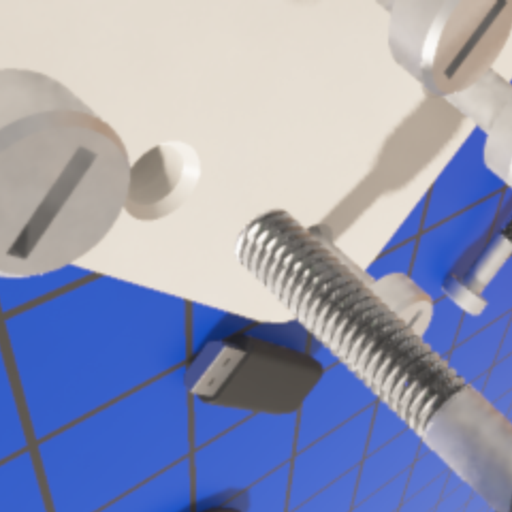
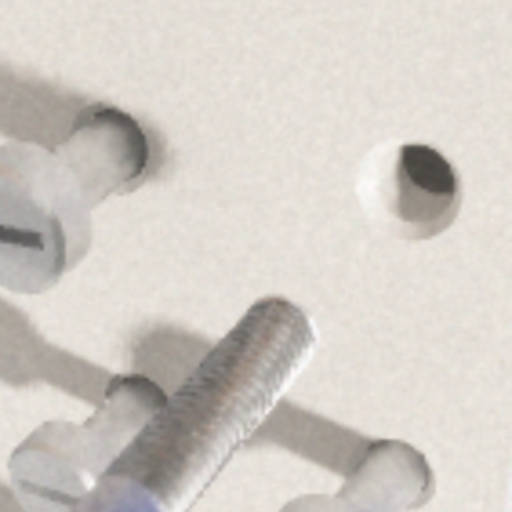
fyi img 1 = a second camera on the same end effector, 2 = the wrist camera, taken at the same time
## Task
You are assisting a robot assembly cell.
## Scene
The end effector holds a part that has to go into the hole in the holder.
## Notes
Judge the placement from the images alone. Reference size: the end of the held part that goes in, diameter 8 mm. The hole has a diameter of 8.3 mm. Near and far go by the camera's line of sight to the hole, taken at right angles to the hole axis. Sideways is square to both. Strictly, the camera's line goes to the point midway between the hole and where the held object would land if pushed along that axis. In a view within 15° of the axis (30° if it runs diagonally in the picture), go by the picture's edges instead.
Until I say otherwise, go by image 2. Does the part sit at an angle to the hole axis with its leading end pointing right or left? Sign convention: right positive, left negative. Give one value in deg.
-2.2
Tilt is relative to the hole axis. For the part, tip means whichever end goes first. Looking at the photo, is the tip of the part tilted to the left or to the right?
To the left.
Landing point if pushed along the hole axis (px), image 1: (147, 134)
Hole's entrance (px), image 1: (161, 182)
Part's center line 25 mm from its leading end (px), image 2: (154, 482)
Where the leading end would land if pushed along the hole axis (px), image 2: (366, 241)
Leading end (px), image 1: (262, 236)
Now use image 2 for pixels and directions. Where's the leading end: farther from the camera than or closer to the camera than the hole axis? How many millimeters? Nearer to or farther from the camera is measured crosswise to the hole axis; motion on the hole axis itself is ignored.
Farther, 7.6 mm
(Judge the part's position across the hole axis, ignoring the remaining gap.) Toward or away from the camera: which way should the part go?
Toward the camera
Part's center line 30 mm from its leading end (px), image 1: (454, 419)
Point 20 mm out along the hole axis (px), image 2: (315, 288)
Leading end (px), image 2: (283, 329)
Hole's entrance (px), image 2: (408, 189)
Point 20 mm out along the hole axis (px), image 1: (280, 288)
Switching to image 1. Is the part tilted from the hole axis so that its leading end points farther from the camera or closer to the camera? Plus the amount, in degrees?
Farther, 0.9°
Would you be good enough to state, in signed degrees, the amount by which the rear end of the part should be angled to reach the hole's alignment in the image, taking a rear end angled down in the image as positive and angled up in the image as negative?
-2.0°
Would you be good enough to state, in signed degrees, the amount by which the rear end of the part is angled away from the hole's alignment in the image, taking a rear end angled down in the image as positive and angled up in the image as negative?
+2.0°
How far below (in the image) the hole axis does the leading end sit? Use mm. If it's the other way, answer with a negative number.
-3.1
